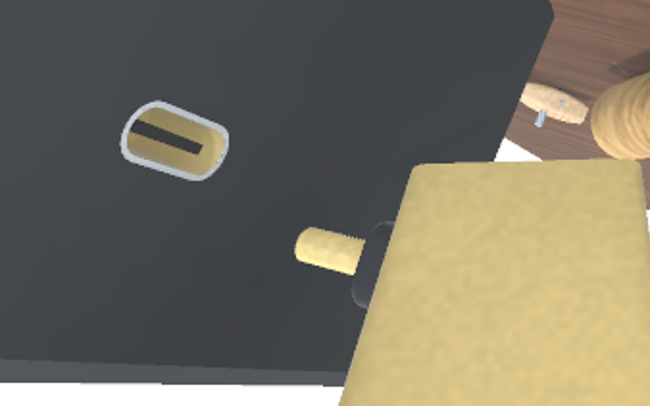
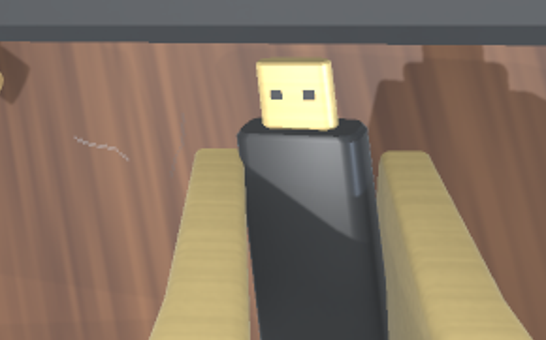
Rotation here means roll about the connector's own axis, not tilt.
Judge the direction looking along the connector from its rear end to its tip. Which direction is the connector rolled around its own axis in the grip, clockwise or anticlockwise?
anticlockwise
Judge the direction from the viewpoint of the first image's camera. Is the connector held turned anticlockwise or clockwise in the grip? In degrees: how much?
anticlockwise, 23.2 degrees
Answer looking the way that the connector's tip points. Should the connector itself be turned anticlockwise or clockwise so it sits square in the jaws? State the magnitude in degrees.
clockwise, 23.2 degrees
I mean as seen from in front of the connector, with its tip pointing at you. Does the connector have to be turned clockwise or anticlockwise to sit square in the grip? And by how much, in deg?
anticlockwise, 23.2 degrees
